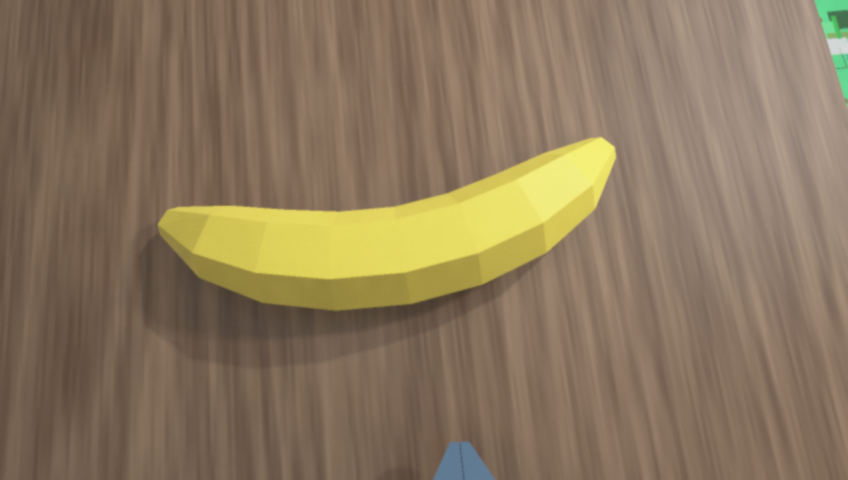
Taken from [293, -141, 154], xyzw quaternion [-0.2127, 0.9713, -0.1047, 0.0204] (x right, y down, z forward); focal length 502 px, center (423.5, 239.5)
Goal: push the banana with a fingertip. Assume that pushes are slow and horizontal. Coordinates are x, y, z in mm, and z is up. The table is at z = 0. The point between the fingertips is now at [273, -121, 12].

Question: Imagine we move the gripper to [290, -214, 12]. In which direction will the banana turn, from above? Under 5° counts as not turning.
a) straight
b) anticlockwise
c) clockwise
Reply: b
